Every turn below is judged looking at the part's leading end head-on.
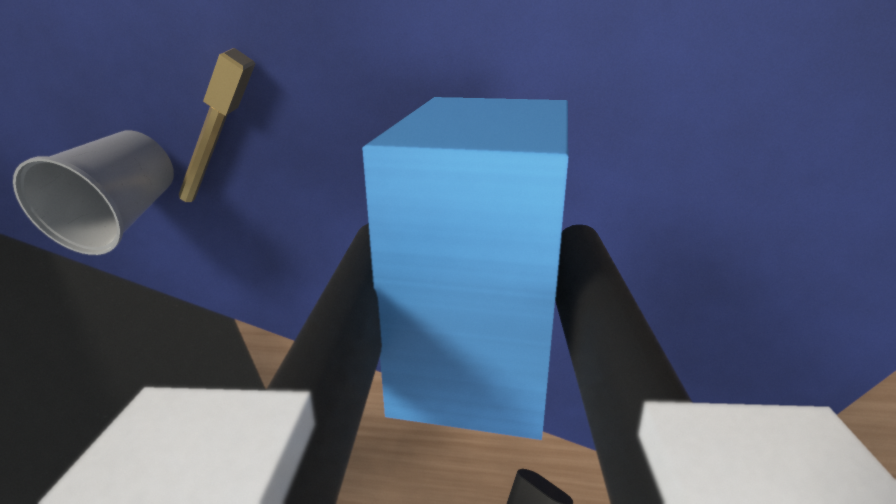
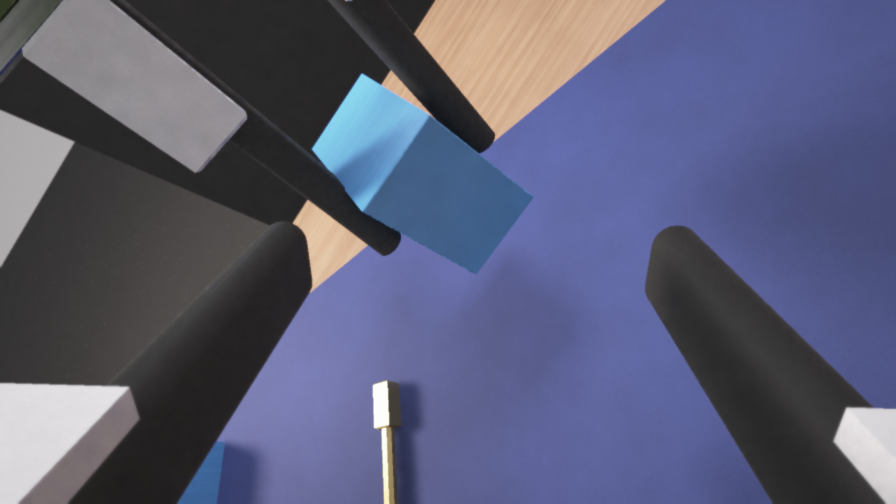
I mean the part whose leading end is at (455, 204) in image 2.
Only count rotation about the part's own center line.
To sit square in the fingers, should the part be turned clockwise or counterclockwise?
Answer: clockwise
